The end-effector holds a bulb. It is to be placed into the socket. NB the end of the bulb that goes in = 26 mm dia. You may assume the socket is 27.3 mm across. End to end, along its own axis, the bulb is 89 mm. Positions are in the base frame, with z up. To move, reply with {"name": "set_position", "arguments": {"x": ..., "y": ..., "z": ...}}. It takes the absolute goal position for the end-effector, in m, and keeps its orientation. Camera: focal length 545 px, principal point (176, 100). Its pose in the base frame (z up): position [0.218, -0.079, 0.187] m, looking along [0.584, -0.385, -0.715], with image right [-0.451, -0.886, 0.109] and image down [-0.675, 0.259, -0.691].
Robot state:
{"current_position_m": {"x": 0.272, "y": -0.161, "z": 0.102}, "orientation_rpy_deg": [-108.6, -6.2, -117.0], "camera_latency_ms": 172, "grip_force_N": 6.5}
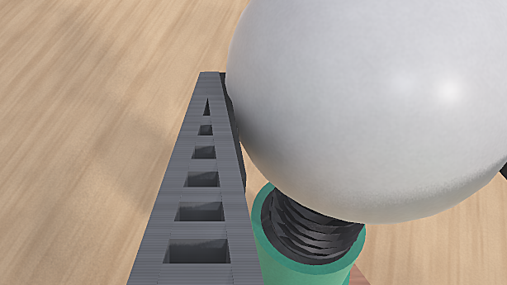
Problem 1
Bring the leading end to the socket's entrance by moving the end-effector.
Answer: {"name": "set_position", "arguments": {"x": 0.273, "y": -0.160, "z": 0.102}}
